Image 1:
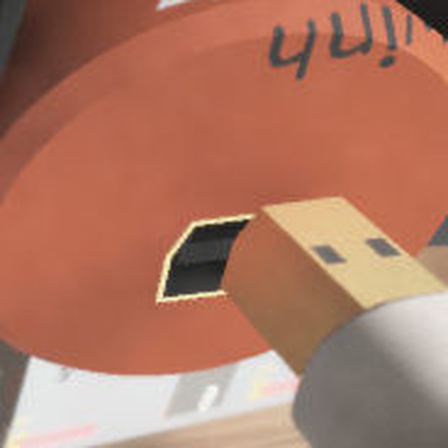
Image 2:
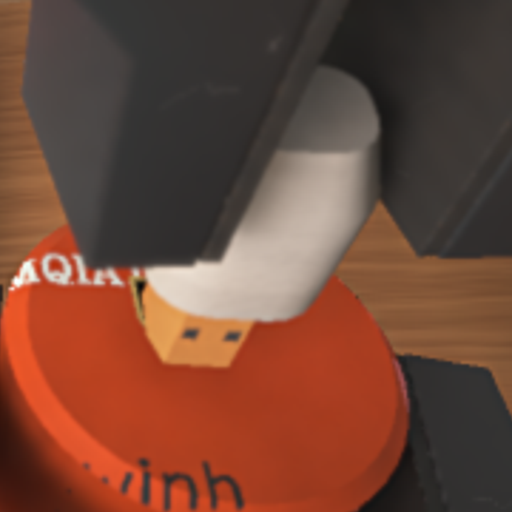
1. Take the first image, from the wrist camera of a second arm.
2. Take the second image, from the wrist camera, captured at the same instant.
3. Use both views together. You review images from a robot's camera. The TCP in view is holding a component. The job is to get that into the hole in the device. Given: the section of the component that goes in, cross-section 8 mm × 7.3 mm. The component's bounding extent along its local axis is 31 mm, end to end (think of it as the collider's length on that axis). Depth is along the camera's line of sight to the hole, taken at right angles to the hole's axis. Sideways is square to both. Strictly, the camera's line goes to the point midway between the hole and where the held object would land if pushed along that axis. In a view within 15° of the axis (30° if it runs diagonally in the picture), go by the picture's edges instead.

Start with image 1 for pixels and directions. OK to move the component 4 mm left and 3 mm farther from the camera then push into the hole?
No. Swing the component's tail end 5° left, pivoting on its leading end. Roll it 4° counterclockwise, as seen from its tail end. Then make that move, and push it straight in.
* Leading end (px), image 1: (284, 239)
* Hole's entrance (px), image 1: (225, 256)
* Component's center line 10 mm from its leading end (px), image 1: (383, 338)
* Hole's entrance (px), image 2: (184, 313)
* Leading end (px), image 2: (189, 332)
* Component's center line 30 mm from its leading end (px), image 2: (294, 120)
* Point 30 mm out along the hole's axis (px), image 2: (304, 95)
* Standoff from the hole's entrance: 3 mm
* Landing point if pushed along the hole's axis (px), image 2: (178, 352)
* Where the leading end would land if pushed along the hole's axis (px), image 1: (259, 209)
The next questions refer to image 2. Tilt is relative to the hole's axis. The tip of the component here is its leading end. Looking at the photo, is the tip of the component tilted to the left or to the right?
To the right.
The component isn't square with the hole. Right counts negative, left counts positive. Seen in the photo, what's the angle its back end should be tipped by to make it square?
-2°
